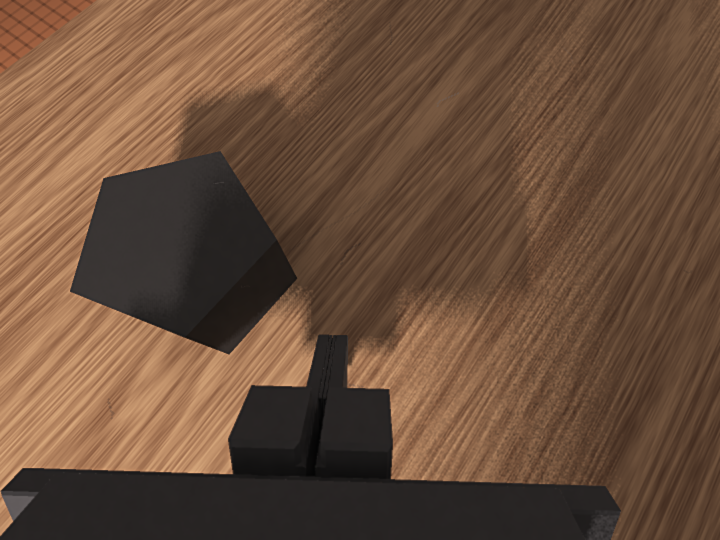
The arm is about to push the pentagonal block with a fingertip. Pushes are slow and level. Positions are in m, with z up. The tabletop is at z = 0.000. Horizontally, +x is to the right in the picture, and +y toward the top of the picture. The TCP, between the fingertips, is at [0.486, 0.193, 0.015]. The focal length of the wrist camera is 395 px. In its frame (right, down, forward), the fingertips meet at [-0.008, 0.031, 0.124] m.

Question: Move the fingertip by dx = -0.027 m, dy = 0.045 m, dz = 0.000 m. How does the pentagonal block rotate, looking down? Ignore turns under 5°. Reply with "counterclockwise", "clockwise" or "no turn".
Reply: counterclockwise

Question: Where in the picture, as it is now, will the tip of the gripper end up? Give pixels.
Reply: [259, 236]

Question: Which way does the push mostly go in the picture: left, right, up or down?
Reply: up

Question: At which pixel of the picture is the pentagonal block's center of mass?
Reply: [196, 257]
